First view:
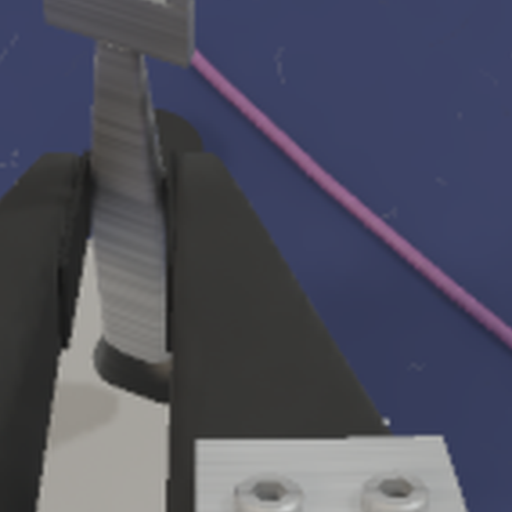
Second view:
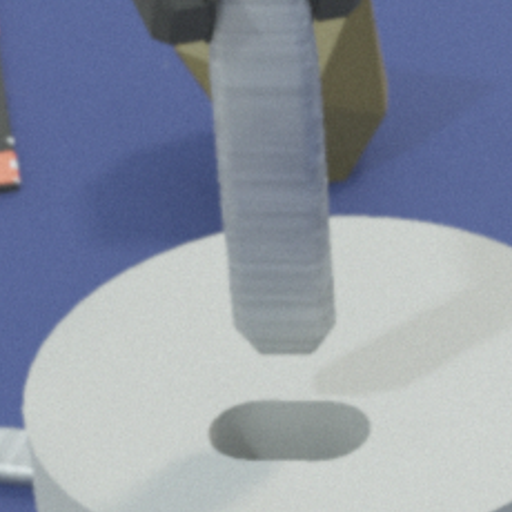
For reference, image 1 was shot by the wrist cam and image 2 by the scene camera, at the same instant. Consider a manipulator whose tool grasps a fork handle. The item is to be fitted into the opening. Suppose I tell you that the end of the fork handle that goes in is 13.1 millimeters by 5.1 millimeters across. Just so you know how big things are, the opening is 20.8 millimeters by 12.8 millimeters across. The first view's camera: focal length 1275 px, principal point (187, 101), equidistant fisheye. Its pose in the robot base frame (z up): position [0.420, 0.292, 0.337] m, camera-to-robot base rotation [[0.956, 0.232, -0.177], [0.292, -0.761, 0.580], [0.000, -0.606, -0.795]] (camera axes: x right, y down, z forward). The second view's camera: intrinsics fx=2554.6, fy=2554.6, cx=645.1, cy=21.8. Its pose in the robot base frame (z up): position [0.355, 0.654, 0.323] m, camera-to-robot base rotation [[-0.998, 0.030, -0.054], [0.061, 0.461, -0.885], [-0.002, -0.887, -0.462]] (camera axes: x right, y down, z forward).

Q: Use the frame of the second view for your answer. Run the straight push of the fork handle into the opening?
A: Yes. It's lined up and straight, so slide it straight in.
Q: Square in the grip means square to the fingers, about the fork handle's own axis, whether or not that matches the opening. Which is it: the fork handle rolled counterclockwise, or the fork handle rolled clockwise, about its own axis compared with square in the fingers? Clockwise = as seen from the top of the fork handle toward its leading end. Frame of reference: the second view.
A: Clockwise
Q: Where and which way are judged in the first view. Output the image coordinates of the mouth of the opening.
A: (147, 364)
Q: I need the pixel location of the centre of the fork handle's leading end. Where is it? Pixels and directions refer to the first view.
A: (140, 350)
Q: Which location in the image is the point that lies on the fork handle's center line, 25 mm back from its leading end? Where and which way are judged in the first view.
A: (135, 280)
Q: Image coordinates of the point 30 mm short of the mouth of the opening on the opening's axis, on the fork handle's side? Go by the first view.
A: (143, 283)
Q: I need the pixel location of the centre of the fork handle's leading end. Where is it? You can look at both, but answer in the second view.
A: (286, 348)
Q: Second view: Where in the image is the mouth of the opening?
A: (289, 430)
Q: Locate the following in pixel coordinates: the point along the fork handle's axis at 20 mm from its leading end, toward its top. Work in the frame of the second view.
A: (276, 213)
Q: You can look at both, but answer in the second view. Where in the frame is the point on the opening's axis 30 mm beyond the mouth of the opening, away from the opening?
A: (273, 230)
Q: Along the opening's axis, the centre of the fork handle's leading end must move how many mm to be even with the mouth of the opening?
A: 10.8 mm
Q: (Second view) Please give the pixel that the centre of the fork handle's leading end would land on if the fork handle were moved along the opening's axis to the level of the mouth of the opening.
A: (292, 417)
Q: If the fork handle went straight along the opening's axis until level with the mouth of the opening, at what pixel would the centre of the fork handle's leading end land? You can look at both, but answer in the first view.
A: (142, 376)
